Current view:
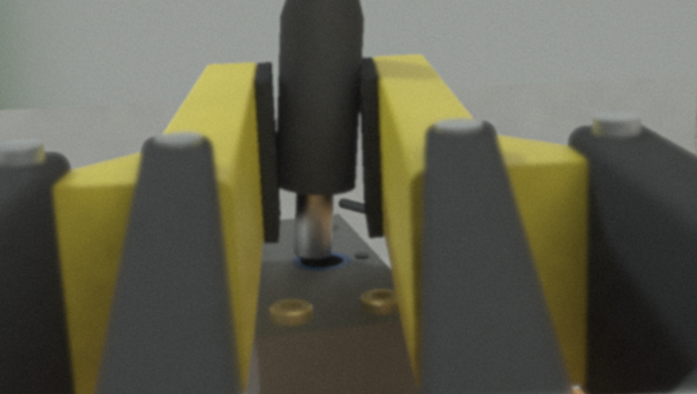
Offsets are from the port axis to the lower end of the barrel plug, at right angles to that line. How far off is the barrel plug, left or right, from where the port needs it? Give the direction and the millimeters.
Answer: 1 mm left
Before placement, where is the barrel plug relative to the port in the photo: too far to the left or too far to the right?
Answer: It's too far to the left.
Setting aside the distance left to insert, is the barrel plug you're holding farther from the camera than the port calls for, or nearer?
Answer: Farther
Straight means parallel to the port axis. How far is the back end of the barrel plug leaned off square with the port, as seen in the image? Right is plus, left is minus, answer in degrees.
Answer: 4°
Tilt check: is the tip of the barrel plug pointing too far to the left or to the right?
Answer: left
